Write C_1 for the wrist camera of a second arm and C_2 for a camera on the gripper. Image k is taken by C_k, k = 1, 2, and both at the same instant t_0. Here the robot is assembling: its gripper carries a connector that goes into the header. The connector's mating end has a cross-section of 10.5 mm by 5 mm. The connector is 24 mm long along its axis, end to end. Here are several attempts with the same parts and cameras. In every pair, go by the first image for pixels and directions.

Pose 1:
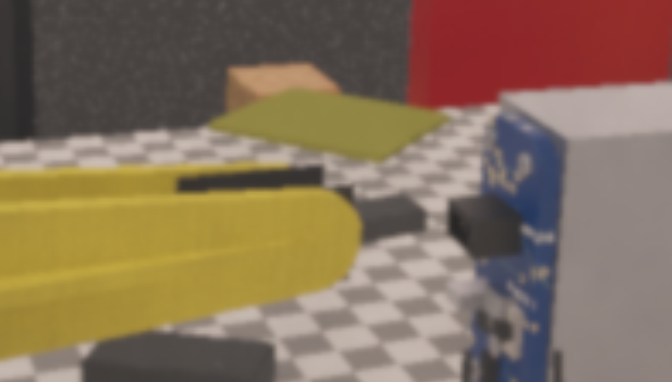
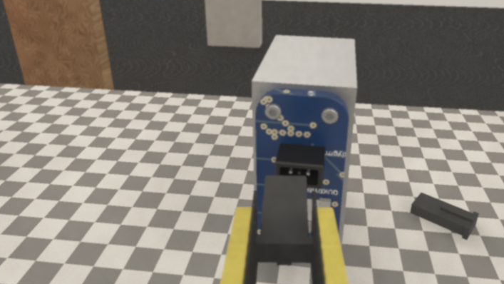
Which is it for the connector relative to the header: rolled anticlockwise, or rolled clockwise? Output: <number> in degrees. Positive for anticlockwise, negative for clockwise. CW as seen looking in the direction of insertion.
1
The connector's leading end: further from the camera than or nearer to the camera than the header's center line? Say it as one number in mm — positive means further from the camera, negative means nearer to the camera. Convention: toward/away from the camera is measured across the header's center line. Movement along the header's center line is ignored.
1.2
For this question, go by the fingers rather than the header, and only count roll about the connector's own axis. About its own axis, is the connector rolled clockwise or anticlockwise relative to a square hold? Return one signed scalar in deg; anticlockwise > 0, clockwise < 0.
0
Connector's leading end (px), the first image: [415, 211]
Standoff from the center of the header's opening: 8.2 mm

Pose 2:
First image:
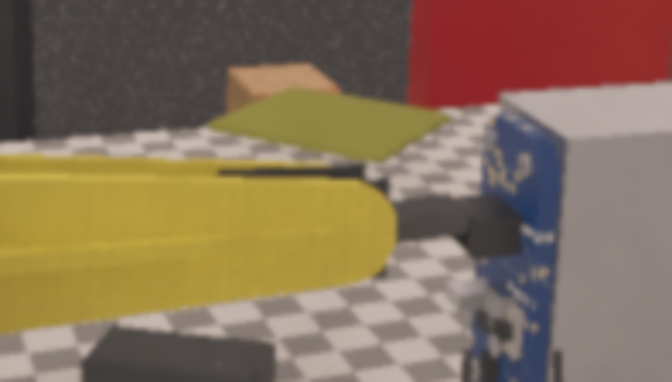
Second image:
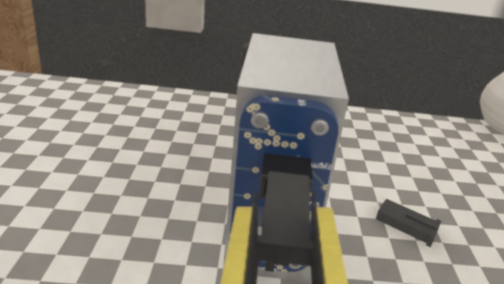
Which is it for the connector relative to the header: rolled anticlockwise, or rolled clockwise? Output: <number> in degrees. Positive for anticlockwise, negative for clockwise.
0
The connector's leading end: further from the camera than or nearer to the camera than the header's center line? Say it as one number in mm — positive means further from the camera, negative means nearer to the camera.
-1.7
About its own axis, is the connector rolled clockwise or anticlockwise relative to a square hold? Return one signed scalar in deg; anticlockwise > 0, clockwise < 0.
-6
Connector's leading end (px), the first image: [458, 211]
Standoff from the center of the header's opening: 0.4 mm

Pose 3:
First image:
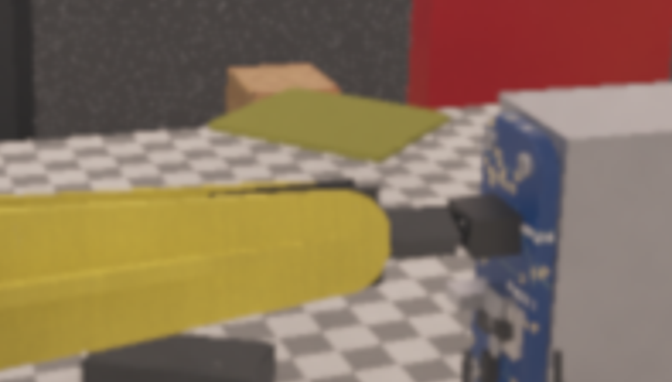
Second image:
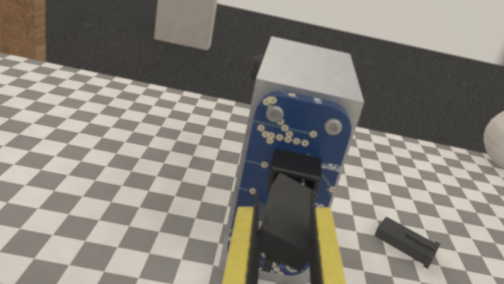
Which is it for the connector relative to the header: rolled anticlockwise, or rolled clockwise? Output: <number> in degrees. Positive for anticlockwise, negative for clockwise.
-16
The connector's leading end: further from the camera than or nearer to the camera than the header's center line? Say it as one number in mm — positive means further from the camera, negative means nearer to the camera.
0.0
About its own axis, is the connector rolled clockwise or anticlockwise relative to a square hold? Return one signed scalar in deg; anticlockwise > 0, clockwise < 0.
-28
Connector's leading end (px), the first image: [452, 229]
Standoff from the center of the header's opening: 1.4 mm

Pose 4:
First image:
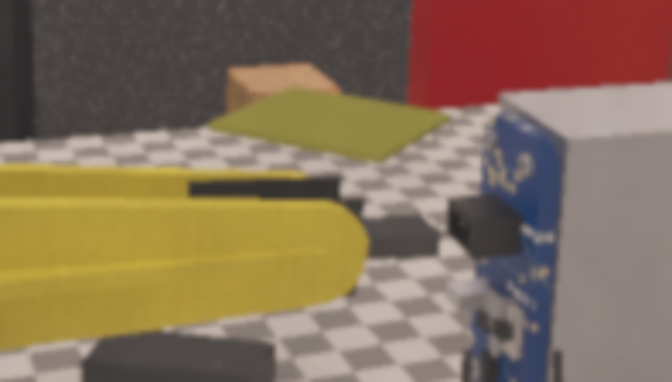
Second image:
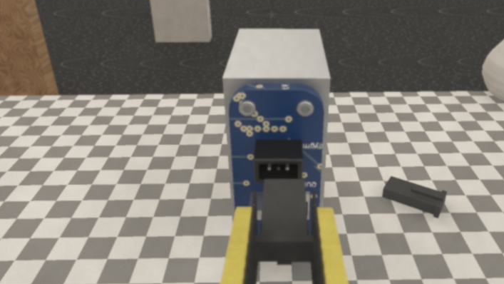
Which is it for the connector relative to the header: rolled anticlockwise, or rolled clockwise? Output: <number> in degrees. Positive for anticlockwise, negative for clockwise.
0
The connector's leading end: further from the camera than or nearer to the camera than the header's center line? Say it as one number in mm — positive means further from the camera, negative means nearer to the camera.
-1.6
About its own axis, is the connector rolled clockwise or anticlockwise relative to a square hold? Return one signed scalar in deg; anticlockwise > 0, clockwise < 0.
0
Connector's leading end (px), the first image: [430, 234]
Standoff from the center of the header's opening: 6.5 mm

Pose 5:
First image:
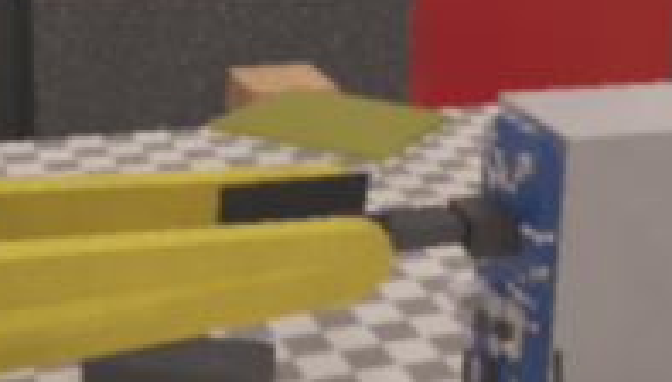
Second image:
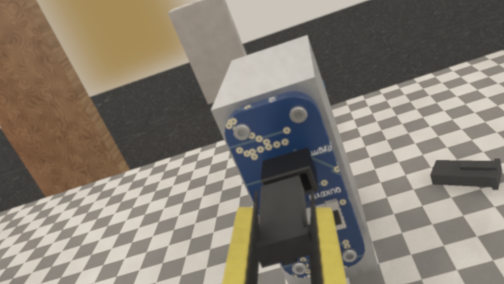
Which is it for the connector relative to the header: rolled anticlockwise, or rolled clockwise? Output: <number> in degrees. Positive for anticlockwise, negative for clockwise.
-1
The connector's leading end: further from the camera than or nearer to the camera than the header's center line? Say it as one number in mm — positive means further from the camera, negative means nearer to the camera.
1.7
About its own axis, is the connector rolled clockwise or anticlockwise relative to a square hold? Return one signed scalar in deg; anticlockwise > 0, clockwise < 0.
18
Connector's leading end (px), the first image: [453, 223]
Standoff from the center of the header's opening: 0.3 mm
